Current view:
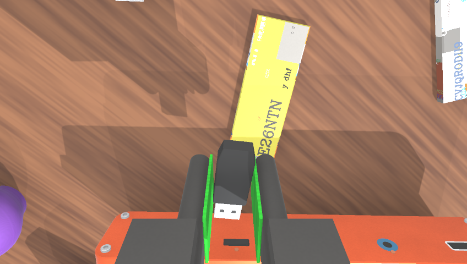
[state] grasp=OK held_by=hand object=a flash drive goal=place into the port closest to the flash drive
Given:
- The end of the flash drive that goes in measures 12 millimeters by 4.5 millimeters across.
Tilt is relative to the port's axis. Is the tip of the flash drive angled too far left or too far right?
Too far left
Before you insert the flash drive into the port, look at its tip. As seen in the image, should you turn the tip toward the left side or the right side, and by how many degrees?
The right side, 5.6 degrees
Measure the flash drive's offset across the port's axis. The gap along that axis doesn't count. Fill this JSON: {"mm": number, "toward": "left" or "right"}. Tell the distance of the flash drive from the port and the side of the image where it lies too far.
{"mm": 5, "toward": "left"}
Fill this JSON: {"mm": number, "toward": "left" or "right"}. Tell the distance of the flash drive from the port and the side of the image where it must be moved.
{"mm": 5, "toward": "right"}
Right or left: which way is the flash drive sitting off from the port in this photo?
left
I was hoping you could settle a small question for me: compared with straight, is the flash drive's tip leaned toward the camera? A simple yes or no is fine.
No
